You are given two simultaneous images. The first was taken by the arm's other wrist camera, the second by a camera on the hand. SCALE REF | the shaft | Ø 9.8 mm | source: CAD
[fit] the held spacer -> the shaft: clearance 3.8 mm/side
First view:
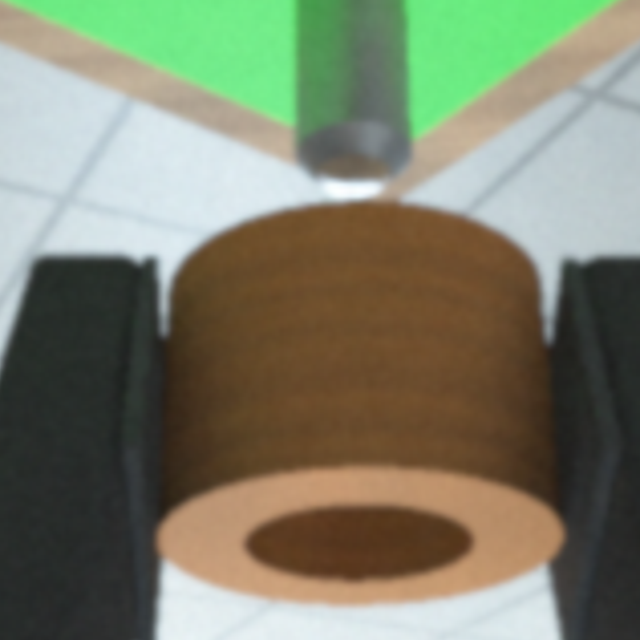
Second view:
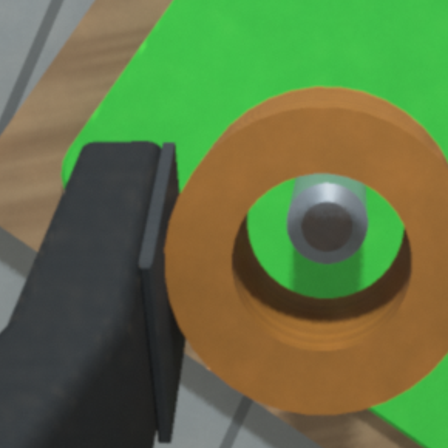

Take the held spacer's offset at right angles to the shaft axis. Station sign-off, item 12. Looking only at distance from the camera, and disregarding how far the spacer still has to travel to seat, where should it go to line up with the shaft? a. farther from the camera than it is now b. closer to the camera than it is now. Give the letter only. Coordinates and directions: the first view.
b
